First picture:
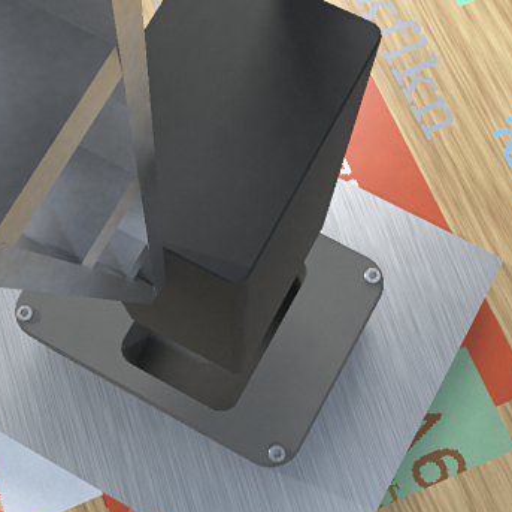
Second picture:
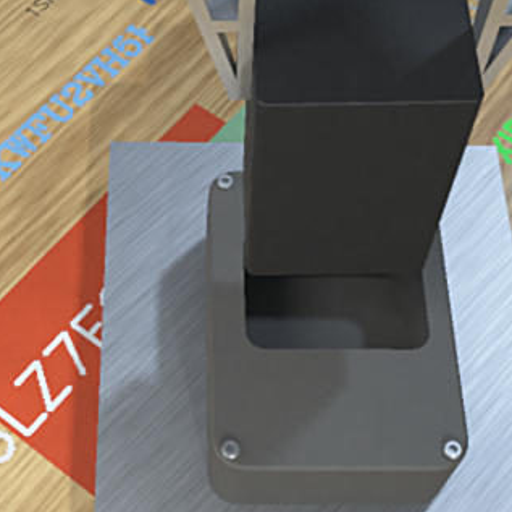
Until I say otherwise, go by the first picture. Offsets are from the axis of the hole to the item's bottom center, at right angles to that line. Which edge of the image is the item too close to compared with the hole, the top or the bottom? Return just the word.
top

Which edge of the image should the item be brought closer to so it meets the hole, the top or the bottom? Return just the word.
bottom

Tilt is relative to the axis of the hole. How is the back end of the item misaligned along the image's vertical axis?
Tilted up

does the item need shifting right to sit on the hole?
no

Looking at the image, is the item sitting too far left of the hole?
No
